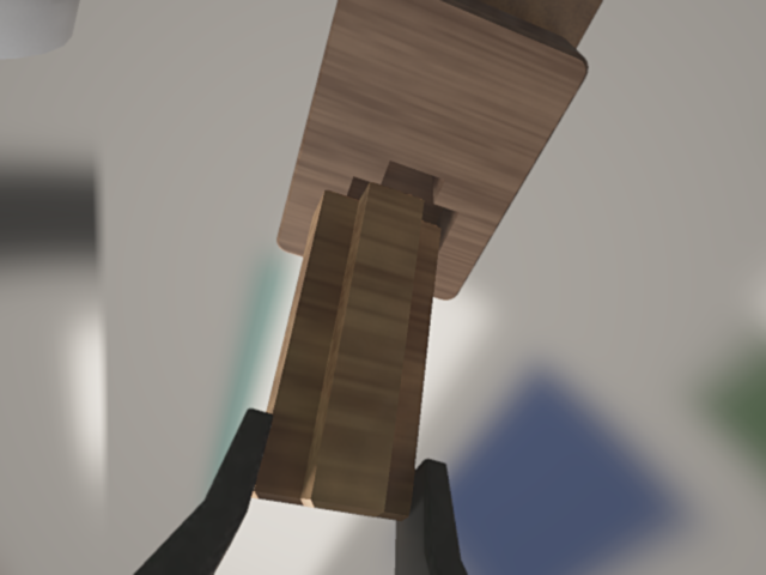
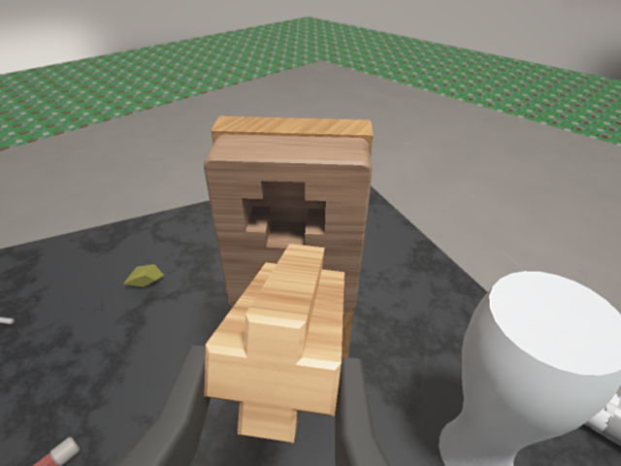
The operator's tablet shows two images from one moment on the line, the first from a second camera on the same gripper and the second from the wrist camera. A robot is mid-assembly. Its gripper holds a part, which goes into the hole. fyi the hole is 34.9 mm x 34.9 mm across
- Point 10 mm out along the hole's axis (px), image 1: [396, 235]
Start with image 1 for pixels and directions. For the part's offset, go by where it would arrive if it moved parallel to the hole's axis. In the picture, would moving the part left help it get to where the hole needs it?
No
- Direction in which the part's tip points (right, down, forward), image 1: [0.14, -0.90, 0.42]
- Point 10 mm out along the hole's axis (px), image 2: [282, 231]
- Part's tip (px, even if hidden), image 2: [303, 282]
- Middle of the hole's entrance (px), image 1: [397, 218]
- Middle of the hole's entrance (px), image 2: [284, 216]
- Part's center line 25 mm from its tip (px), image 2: [295, 307]
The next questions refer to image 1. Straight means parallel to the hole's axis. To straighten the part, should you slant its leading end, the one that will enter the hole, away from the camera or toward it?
away
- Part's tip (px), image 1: [376, 218]
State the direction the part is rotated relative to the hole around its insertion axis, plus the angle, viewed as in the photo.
clockwise, 3°
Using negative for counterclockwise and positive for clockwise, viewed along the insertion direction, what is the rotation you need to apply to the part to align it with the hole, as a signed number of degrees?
-3°
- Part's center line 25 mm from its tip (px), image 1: [361, 307]
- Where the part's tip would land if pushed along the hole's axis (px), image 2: [307, 240]
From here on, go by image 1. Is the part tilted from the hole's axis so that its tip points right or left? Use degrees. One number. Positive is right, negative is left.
+4
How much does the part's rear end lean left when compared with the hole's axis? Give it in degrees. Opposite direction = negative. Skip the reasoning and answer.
+4
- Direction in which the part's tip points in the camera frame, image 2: [0.09, -0.20, 0.97]
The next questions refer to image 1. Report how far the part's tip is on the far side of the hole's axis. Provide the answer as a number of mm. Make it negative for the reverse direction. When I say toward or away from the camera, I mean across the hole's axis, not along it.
-14.8
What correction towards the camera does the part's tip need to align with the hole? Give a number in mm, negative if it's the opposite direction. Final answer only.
-14.8
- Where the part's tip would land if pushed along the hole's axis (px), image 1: [381, 173]
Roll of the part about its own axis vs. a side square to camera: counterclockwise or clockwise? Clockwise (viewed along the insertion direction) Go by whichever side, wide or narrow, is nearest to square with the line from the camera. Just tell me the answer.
Clockwise
